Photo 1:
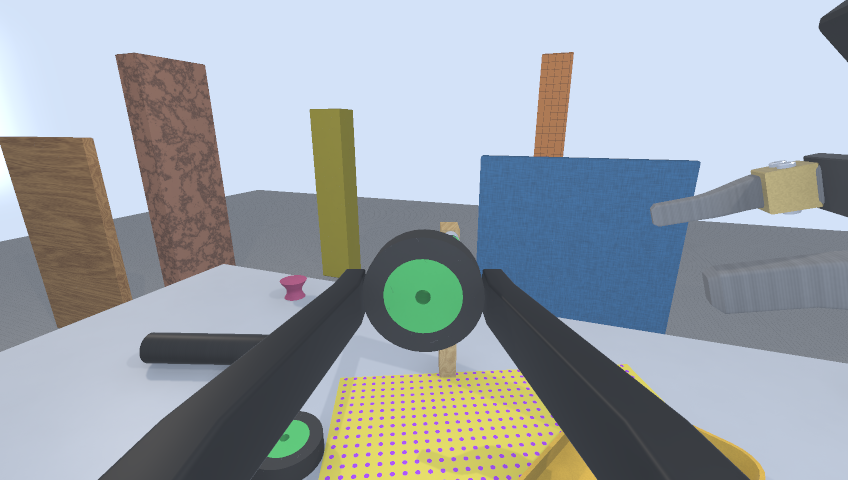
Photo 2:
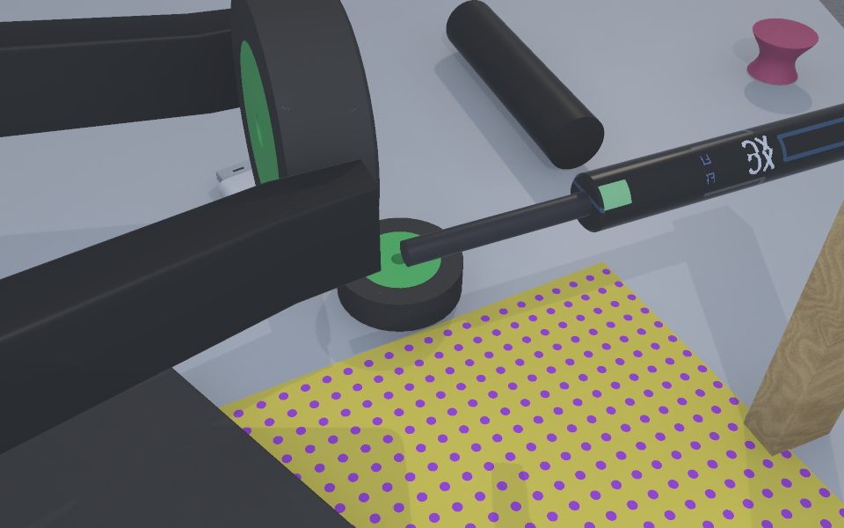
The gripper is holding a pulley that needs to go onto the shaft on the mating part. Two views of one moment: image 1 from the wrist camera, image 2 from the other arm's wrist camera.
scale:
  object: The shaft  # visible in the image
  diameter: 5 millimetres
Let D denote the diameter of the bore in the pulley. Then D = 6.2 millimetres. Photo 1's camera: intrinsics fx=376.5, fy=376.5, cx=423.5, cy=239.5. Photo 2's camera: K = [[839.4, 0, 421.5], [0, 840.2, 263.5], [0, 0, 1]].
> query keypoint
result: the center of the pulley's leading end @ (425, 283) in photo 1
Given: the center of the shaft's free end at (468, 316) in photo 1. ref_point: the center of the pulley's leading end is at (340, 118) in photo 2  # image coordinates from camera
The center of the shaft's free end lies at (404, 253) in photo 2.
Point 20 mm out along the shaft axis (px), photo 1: (474, 339)
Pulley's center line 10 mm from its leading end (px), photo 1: (423, 292)
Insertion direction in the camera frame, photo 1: [0.00, -0.29, 0.96]
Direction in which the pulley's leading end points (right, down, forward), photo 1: [0.06, -0.25, 0.97]
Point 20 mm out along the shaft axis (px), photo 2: (300, 283)
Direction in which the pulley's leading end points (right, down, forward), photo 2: [0.94, -0.20, 0.28]
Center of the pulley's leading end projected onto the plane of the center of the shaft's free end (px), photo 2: (363, 113)
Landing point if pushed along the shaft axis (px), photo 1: (424, 279)

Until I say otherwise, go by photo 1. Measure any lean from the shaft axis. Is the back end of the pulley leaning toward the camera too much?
Yes

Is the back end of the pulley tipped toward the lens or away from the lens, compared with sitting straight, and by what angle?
Toward the lens, 3°

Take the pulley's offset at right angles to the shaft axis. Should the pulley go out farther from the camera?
Yes

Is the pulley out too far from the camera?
No

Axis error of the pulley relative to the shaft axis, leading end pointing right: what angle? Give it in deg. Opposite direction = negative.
3

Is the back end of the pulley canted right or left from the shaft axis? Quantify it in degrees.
Left, 3°

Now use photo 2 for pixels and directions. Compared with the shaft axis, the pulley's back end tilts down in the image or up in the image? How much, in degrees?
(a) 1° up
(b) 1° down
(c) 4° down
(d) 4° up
d

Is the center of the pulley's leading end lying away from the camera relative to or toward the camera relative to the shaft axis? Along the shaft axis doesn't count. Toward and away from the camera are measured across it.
Away
